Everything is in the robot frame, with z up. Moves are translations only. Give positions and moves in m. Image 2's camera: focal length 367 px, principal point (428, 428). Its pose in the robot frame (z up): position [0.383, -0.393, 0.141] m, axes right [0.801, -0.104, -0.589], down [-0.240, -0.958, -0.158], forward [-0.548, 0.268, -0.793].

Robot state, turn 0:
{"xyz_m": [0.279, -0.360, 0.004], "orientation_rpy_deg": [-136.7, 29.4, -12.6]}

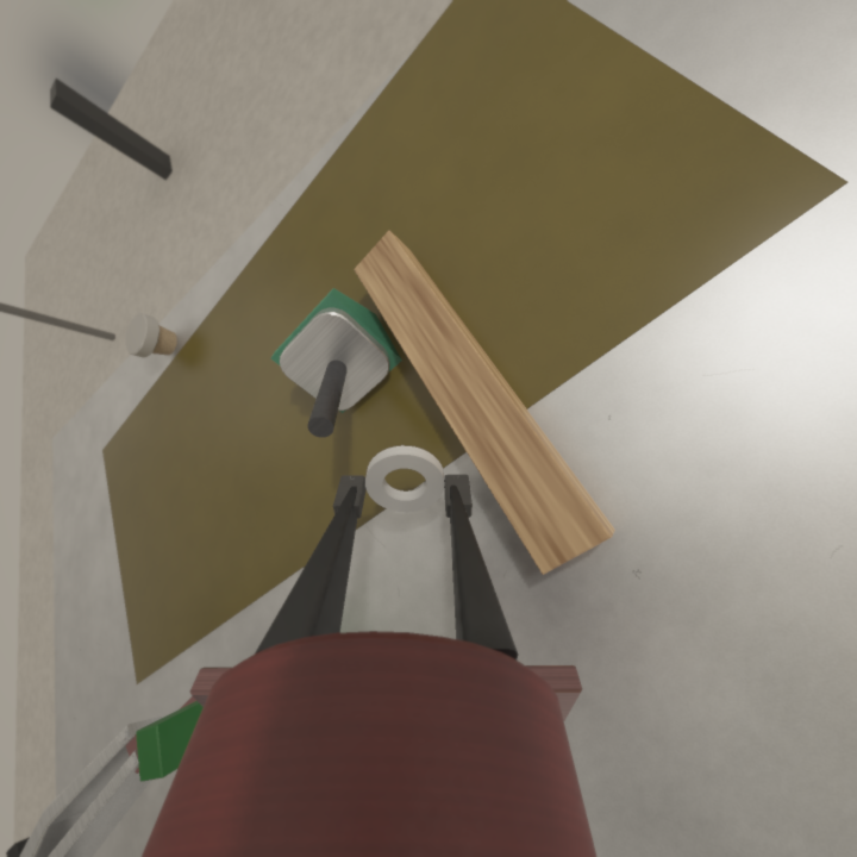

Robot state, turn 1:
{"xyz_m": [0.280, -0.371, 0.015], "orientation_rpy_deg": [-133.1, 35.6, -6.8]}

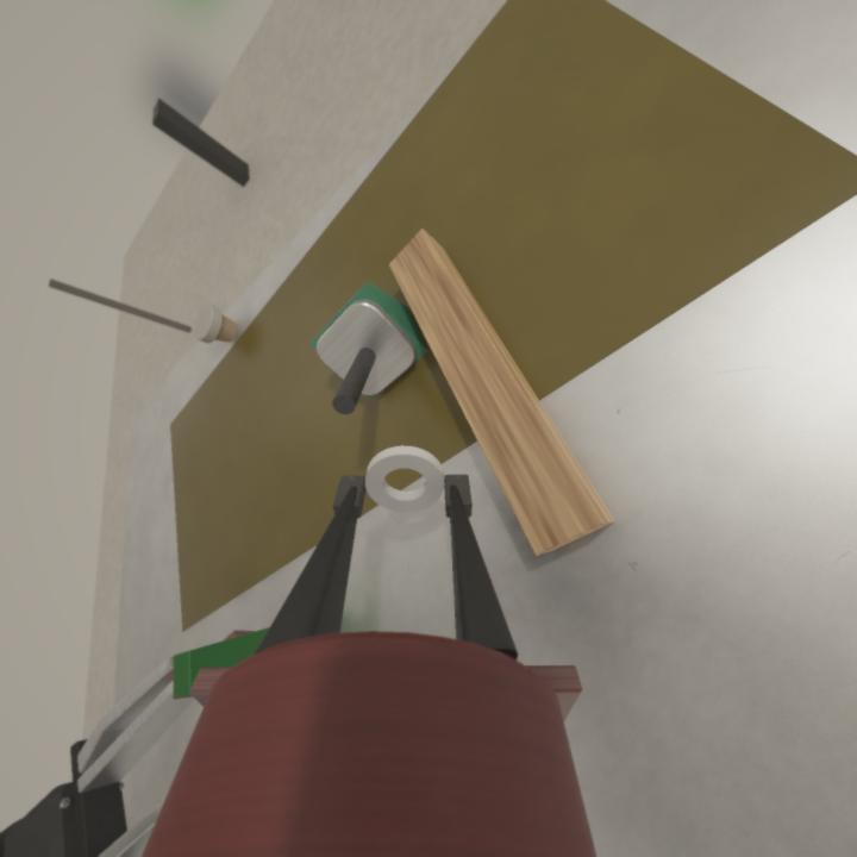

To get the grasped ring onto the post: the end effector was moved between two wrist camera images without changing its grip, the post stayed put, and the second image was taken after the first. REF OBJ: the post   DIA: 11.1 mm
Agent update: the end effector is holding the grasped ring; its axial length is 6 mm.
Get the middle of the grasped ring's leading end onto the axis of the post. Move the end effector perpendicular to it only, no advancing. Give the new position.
[0.264, -0.353, 0.045]
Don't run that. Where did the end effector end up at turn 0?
[0.279, -0.360, 0.004]
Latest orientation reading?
[-133.1, 35.6, -6.8]
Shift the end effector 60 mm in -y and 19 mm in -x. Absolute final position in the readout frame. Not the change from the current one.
[0.261, -0.431, 0.015]
